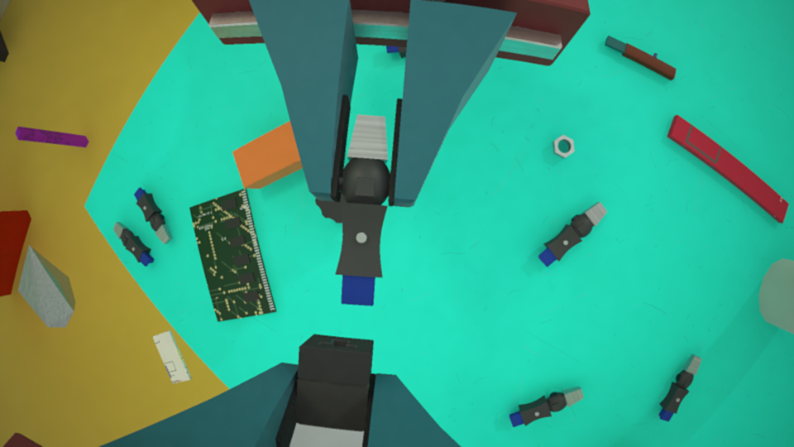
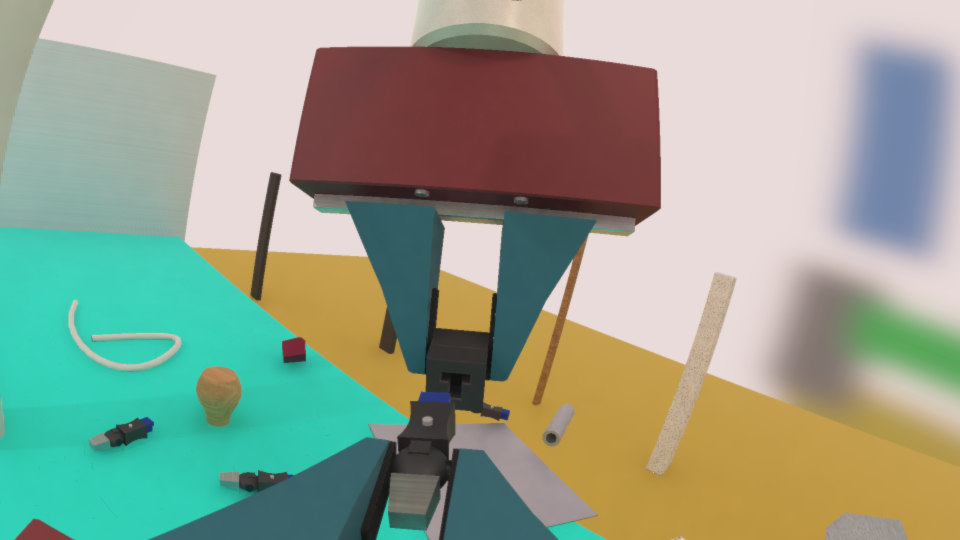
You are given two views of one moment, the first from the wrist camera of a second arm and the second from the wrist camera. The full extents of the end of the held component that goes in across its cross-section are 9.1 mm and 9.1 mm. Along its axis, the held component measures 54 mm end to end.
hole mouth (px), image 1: (339, 342)
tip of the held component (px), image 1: (357, 302)
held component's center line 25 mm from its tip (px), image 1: (363, 215)
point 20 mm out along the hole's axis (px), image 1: (344, 275)
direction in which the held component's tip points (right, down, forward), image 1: [-0.07, 1.00, 0.00]
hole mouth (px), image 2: (454, 386)
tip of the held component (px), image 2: (436, 404)
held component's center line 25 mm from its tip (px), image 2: (425, 449)
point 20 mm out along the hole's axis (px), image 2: (448, 421)
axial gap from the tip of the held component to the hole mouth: 0.0127 m
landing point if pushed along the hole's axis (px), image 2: (441, 383)
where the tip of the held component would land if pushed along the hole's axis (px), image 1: (354, 344)

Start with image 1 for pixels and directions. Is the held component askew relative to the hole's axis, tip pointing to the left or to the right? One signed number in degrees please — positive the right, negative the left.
1

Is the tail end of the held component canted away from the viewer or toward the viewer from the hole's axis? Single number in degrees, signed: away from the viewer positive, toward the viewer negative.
-6

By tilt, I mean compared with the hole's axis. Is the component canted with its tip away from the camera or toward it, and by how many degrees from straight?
Tip away from the camera, 6°

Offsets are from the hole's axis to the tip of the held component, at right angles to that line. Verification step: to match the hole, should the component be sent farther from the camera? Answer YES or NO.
YES

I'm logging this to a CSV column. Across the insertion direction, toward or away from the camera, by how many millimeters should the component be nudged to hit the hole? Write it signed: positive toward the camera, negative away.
-1.2

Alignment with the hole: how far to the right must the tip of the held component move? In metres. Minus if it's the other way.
-0.0045

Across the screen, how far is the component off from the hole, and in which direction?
4.5 mm to the right
